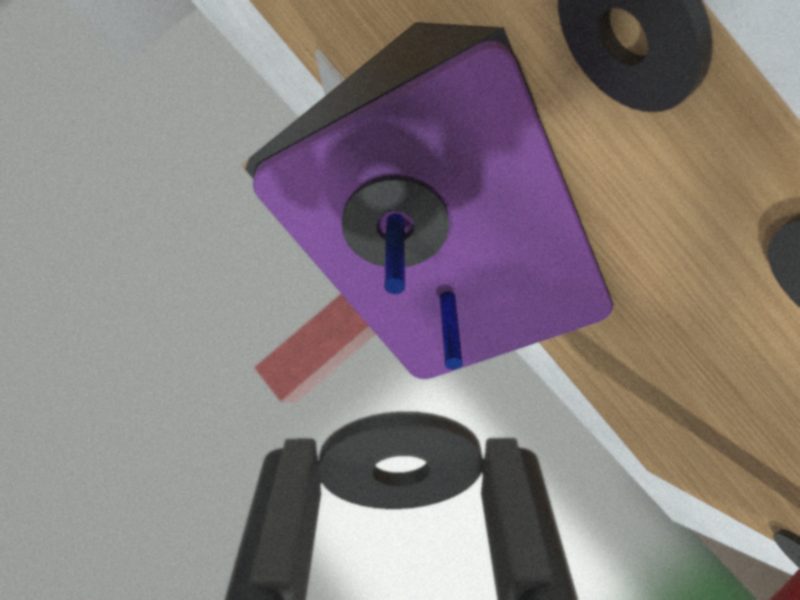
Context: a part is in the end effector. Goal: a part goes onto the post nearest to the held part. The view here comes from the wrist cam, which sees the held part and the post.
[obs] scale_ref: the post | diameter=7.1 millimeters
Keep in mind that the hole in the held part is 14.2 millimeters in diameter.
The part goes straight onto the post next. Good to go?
Not yet. Tilt the part's back end 3 deg left, pivoting on its leading end. Then guide it straight on.
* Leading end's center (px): (400, 457)
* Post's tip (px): (394, 286)
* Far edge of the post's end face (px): (394, 294)
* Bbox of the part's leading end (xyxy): [318, 410, 481, 495]
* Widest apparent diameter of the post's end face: 21 px
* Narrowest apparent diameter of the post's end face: 16 px
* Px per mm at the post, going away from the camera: 2.2
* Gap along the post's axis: 62.4 mm
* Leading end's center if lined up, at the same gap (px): (393, 458)
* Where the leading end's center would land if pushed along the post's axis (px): (400, 285)
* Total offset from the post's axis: 1.8 mm
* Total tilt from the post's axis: 3 deg
